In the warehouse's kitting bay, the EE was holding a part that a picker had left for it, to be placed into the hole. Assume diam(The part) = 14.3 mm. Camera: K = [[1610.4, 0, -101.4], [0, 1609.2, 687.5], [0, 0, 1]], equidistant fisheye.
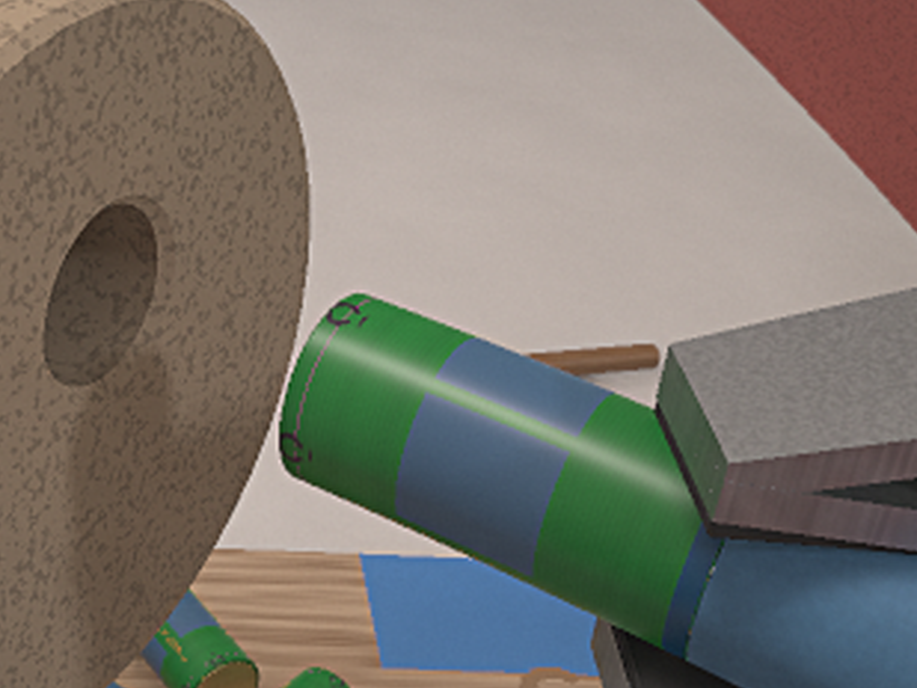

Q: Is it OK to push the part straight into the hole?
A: Yes. It's lined up and straight, so slide it straight in.
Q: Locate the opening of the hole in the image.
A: (112, 300)
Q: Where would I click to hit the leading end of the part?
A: (327, 384)
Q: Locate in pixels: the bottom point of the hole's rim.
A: (78, 390)
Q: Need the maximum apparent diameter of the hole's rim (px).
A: 192 px
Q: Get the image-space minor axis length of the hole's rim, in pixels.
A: 101 px
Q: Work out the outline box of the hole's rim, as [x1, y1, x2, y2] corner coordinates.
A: [52, 207, 168, 391]
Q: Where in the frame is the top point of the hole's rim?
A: (146, 210)
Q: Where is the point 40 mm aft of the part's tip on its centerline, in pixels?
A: (844, 615)
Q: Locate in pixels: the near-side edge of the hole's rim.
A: (62, 281)
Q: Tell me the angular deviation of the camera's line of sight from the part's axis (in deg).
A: 67.0 degrees
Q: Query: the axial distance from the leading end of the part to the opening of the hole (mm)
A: 19.3 mm
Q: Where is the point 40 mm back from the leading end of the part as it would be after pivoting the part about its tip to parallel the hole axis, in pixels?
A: (844, 615)
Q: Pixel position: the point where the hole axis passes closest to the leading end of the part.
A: (327, 384)
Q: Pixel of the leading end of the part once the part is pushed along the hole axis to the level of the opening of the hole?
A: (112, 300)
